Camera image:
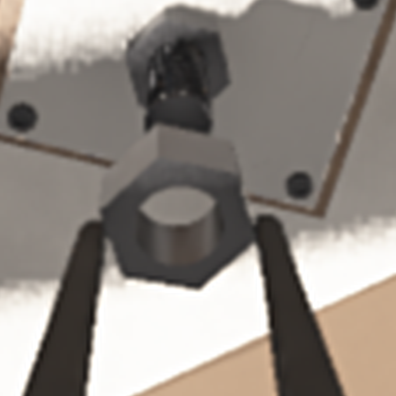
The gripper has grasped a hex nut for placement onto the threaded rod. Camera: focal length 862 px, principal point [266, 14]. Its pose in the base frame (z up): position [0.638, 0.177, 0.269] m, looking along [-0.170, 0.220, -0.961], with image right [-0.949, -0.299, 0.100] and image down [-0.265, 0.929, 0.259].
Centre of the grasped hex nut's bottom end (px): [177, 189]
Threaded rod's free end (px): [178, 126]
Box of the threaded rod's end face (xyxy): [144, 94, 212, 158]
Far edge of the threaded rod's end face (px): [178, 158]
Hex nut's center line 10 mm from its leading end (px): [179, 226]
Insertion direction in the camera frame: [-0.10, -0.26, 0.96]
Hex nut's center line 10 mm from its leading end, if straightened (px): [177, 222]
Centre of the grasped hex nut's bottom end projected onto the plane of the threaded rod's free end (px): [177, 138]
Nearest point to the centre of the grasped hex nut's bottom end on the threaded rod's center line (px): [178, 175]
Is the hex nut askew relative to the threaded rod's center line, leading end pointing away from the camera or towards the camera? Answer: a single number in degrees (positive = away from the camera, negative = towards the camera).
-3.3
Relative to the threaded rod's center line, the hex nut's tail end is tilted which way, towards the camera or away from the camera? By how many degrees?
Away, 3.3°
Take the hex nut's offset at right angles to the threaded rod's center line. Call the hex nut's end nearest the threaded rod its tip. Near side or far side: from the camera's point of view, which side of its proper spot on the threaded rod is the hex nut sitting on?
Far side
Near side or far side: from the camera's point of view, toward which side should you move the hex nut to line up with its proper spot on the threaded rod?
Near side
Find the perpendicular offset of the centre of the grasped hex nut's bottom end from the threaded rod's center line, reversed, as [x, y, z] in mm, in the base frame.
[0.4, -2.1, 0.0]
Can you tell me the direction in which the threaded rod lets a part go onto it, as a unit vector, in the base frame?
[0.00, 0.00, -1.00]
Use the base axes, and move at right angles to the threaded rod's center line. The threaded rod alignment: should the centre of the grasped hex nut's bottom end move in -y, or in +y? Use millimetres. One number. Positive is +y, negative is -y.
-2.1
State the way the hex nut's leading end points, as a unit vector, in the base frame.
[0.04, -0.05, -1.00]
